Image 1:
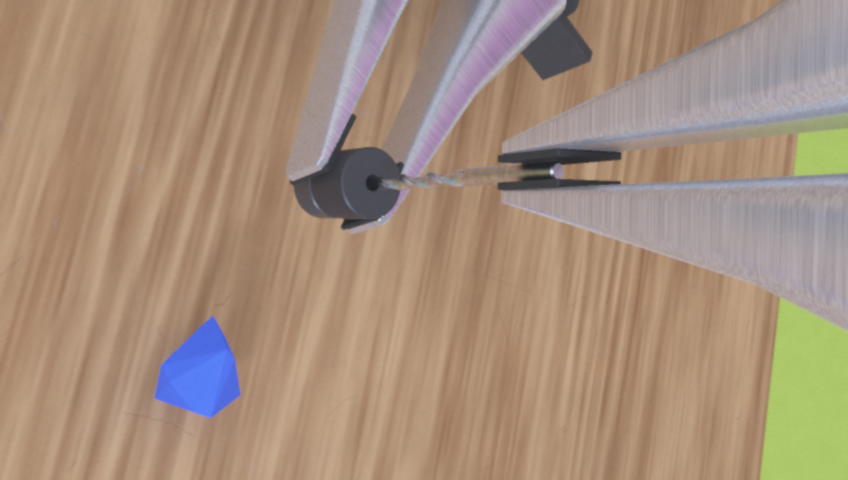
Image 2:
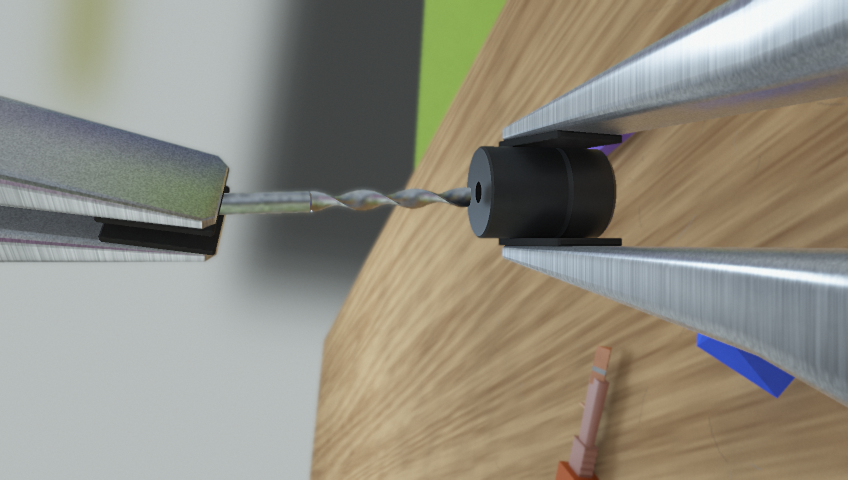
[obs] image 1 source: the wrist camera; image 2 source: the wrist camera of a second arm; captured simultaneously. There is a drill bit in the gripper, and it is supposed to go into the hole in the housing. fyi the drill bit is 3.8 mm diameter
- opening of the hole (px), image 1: [372, 183]
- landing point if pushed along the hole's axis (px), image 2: [479, 197]
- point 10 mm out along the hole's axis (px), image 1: [397, 181]
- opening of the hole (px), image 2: [478, 192]
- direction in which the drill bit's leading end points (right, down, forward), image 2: [0.96, -0.04, 0.26]
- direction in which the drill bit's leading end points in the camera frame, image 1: [-0.66, -0.01, 0.75]
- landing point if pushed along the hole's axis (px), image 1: [376, 183]
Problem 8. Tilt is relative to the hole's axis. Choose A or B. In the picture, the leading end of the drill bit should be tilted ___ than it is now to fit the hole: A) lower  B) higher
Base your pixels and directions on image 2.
A
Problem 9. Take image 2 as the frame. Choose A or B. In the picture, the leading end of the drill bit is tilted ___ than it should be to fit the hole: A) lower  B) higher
B
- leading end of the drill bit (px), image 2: [469, 197]
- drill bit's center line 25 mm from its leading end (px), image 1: [454, 178]
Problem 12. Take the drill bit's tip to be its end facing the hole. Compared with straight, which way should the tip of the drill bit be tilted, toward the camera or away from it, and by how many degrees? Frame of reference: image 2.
Toward the camera, 3°
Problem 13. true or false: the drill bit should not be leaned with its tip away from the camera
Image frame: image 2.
true
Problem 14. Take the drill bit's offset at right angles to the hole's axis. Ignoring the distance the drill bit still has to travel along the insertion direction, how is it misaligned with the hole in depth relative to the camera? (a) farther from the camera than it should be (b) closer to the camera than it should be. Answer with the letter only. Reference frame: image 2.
b
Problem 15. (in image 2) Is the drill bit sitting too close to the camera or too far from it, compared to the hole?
Too close
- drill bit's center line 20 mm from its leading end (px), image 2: [362, 200]
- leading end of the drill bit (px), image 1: [381, 183]
